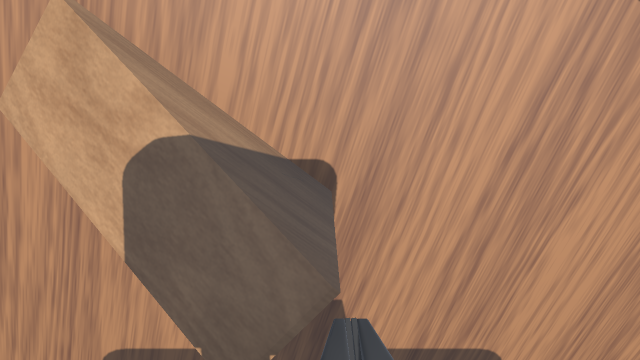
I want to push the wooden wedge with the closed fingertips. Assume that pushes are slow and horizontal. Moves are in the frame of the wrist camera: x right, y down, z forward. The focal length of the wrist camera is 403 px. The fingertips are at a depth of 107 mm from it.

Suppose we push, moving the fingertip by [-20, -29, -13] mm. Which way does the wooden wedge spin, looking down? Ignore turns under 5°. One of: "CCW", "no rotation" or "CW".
CCW

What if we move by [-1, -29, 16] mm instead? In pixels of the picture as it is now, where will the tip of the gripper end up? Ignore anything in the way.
[343, 209]
